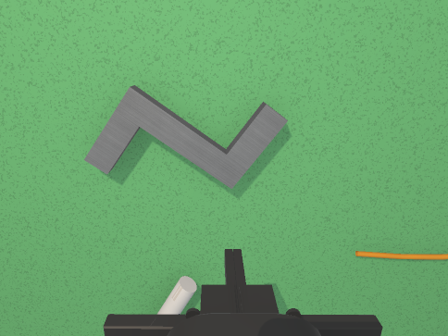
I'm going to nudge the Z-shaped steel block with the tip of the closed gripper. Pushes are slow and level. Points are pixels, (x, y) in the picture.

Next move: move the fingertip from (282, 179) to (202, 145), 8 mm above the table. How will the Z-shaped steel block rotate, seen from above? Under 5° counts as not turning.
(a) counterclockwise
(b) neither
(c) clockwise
b
